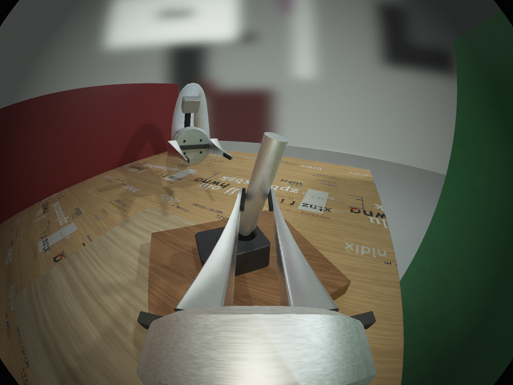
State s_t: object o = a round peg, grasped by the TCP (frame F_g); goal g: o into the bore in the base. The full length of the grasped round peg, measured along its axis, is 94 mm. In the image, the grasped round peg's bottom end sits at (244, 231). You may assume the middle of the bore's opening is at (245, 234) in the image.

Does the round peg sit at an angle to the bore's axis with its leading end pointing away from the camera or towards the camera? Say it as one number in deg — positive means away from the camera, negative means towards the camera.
11
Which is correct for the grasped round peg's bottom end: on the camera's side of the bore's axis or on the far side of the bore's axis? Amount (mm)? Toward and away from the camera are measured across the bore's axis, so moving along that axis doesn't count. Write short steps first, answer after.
Leading end at (244, 231), bore at (245, 234)
Gap along the axis ≈ 10.0 mm
Pushed straight in, it lands at (244, 239)
Its miss has a component of 5.3 px towards the camera
Scale that way ≈ 0.6 px/mm
Offset = 5.3 / 0.6 = 8.8 mm
=> 8.8 mm to the camera's side
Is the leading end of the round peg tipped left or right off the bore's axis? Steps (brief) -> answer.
Leading end at (244, 231)
50 mm back along its center line: (258, 188)
If it were straight, that would be at (242, 181)
The difference has a component of 15.7 px right
At about 1.23 px/mm, that's 15.7 / 1.23 = 12.8 mm
Its upper end leans asin(12.8 / 50) = 15° that way, so its leading end points left
=> left
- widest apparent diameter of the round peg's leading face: 12 px
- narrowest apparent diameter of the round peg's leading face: 9 px
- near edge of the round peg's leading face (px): (244, 235)
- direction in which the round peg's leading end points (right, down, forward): [-0.27, 0.80, 0.53]
